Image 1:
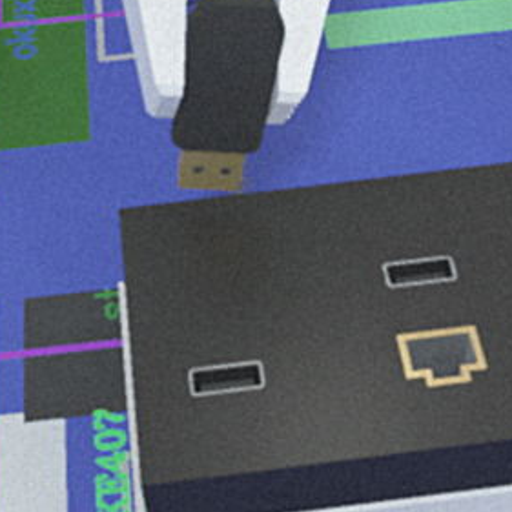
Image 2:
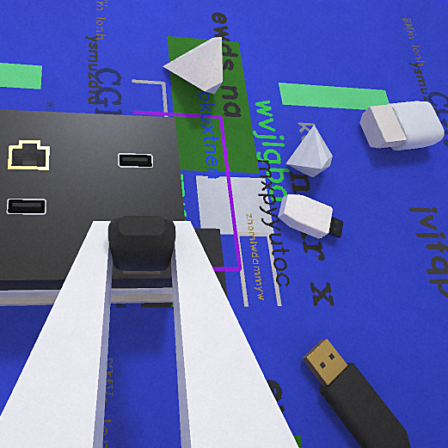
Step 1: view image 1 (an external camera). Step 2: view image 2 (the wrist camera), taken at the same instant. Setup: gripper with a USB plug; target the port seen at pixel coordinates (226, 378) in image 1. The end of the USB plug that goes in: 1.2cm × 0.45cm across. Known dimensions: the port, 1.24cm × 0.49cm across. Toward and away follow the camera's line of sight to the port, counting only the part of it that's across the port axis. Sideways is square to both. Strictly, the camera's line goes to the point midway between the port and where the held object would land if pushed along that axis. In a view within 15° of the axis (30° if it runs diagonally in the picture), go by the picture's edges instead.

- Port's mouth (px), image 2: [135, 160]
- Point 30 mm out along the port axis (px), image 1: [217, 275]
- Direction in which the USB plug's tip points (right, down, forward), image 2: [0.01, 0.44, 0.90]
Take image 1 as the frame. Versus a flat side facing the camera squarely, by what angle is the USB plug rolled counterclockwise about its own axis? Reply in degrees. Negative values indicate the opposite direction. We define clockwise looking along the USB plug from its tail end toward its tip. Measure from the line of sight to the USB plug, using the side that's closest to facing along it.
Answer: 11
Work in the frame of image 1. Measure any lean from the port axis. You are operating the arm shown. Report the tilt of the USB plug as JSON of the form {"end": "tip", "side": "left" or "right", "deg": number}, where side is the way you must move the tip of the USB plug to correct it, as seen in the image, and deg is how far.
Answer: {"end": "tip", "side": "right", "deg": 11}
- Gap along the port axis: 7 mm
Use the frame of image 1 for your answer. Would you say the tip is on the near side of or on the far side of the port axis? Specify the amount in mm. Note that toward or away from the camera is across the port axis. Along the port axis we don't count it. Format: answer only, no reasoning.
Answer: Far side, 41 mm
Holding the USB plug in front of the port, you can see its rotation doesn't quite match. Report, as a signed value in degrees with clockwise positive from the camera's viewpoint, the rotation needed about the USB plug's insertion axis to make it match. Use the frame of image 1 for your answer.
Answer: -3 degrees
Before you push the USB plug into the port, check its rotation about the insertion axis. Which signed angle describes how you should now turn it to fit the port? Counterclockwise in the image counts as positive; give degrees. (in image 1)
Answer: +3°
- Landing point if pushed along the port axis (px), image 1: [209, 205]
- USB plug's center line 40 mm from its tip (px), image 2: [141, 232]
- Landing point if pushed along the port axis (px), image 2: [137, 271]
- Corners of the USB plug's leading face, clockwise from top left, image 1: [176, 172], [237, 175], [238, 192], [177, 189]
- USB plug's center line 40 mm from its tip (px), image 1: [236, 25]
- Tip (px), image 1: [207, 182]
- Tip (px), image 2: [141, 267]
